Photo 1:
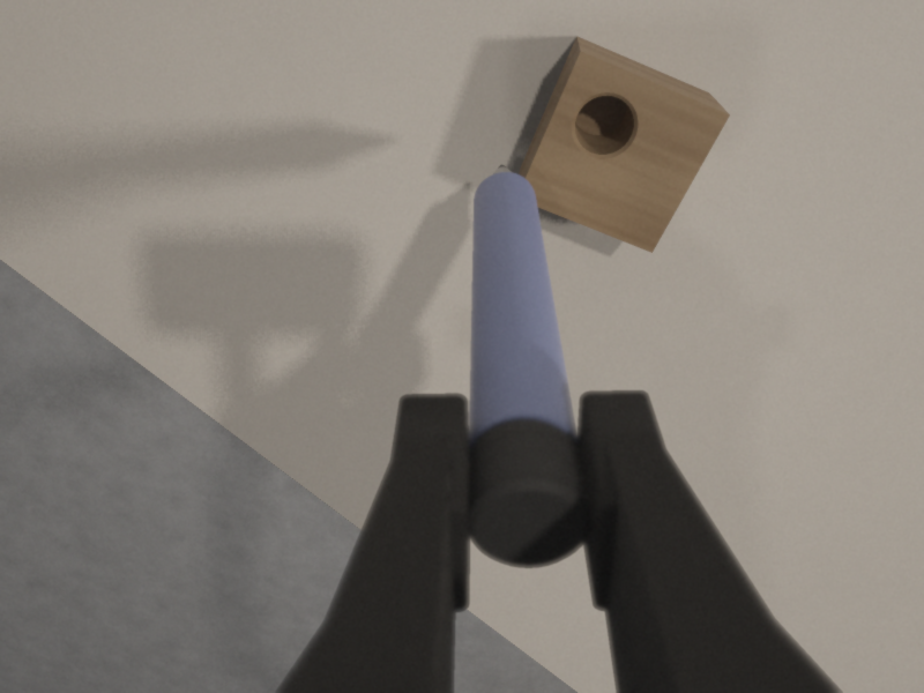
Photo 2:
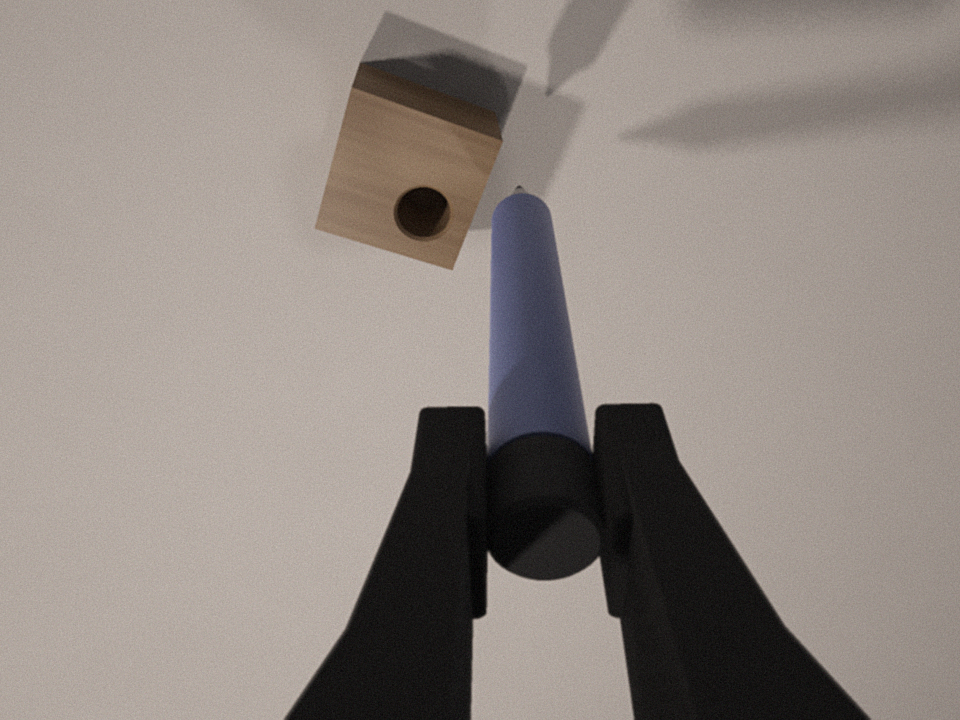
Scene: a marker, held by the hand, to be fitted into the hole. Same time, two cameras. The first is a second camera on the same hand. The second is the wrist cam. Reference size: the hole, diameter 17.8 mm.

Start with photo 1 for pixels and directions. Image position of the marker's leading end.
x=502, y=167

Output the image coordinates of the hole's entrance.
x=604, y=126

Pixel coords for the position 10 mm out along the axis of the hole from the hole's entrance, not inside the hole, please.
x=606, y=135

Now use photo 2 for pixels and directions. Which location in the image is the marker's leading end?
x=519, y=188

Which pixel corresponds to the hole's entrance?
x=423, y=213

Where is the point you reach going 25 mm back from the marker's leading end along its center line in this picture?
x=521, y=217

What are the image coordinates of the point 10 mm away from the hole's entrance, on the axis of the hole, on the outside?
x=423, y=226

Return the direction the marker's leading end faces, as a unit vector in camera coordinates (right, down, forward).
[0.02, -0.54, 0.84]

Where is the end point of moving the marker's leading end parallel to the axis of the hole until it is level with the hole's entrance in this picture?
x=516, y=179

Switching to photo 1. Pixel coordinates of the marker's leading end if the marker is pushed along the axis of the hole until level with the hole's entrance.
x=503, y=160

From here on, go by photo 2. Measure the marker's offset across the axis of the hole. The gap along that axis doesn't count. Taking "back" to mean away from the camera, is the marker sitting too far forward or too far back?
too far forward

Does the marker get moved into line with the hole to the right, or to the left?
left

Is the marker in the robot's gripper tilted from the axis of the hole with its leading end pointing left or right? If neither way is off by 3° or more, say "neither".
right

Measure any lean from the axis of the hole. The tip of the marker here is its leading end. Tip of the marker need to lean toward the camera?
Yes

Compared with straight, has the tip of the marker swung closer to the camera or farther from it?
farther
